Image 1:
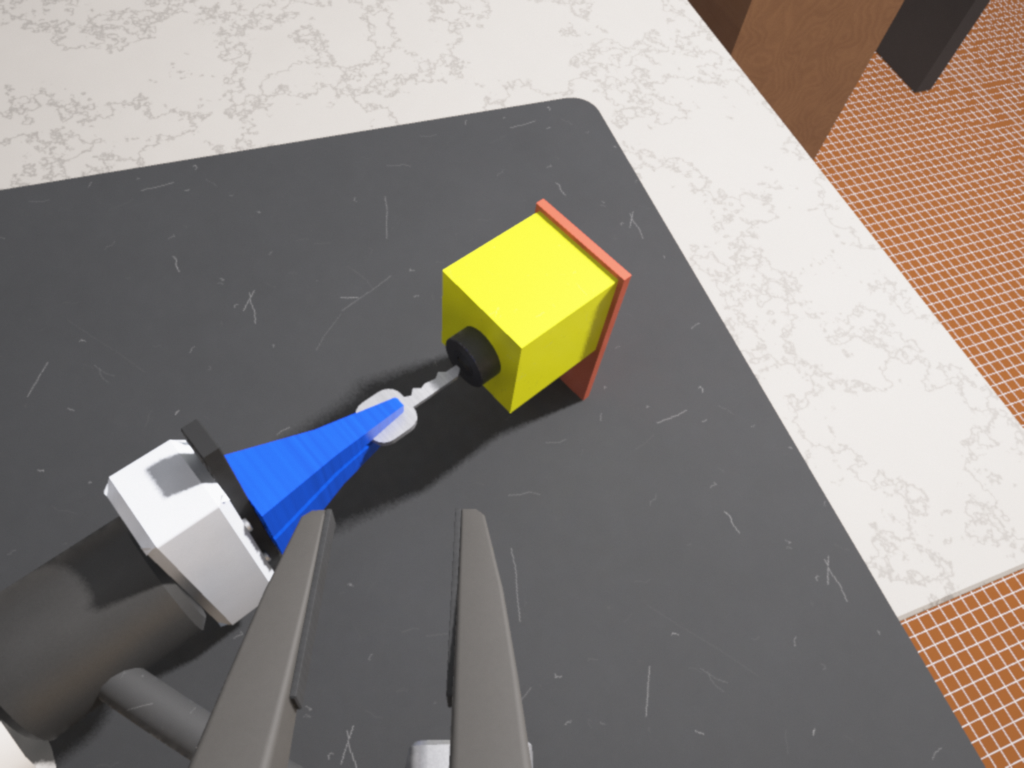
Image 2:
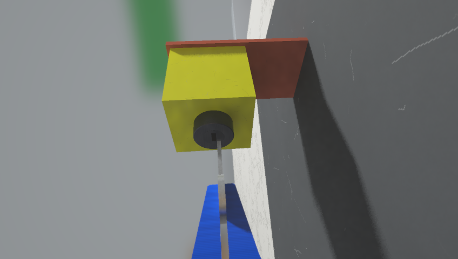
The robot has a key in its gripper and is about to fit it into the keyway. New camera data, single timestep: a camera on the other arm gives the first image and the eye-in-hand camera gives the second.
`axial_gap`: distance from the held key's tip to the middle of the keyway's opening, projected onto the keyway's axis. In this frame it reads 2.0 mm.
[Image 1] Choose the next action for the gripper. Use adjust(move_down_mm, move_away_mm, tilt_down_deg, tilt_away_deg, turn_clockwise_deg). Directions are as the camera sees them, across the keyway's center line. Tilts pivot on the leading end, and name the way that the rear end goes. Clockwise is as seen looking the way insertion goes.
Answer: adjust(-0.3, -3.0, 0, 0, 0)
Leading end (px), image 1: [457, 368]
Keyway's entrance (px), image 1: [463, 363]
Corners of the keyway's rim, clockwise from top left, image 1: [457, 355], [469, 367], [468, 371], [457, 359]
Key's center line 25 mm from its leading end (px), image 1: [411, 399]
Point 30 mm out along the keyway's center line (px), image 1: [407, 401]
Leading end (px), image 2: [218, 140]
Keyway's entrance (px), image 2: [213, 137]
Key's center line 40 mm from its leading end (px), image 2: [222, 203]
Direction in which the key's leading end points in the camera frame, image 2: [-0.09, -0.76, 0.64]
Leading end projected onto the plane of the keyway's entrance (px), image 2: [218, 137]
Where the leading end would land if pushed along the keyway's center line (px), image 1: [461, 365]
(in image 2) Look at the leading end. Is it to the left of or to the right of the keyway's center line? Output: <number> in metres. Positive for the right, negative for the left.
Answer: 0.003
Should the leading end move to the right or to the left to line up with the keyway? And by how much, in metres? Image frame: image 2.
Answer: Left, 0.003 m
